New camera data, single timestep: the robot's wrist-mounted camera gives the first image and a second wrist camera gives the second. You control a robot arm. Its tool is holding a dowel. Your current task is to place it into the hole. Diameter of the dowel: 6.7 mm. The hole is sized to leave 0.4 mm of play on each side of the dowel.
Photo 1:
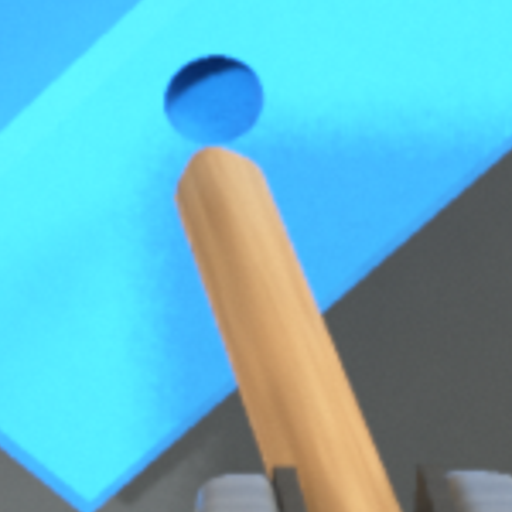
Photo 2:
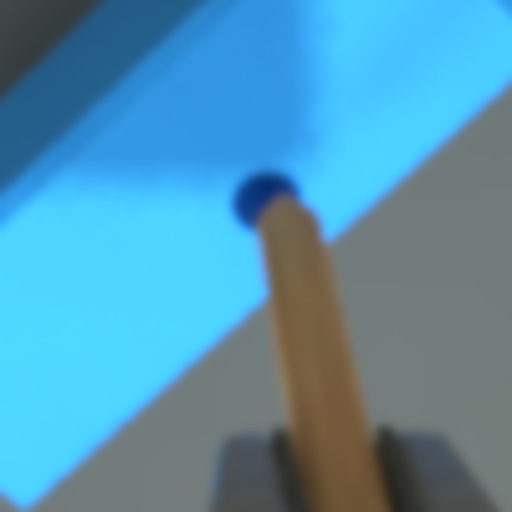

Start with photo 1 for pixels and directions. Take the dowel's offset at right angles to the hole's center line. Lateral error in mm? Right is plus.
-1.5 mm

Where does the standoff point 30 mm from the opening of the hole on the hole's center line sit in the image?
[269, 302]

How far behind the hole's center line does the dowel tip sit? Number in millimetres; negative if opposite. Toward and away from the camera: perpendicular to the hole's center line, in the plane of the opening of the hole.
+2.0

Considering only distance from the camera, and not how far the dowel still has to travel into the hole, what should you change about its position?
Move it closer to the camera

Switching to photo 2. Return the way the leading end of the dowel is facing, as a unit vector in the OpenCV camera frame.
[0.05, -0.42, 0.91]

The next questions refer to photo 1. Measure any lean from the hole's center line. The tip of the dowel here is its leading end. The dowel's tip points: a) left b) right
a

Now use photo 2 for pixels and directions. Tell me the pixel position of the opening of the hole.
[267, 203]

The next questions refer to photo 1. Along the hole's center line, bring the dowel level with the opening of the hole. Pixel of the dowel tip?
[200, 128]

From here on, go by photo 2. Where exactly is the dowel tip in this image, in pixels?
[285, 211]

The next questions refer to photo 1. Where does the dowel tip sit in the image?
[211, 168]

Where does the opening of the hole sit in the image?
[213, 100]

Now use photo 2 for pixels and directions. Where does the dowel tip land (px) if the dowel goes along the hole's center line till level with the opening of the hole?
[276, 183]

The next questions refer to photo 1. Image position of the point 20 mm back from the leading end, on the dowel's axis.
[263, 306]

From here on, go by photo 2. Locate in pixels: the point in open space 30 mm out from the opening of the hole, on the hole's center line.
[311, 352]

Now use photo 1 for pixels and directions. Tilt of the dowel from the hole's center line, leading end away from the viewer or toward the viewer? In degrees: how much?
0.9° toward

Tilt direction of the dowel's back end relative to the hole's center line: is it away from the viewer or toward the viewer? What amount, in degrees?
0.9° away

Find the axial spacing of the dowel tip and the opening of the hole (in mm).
6.4
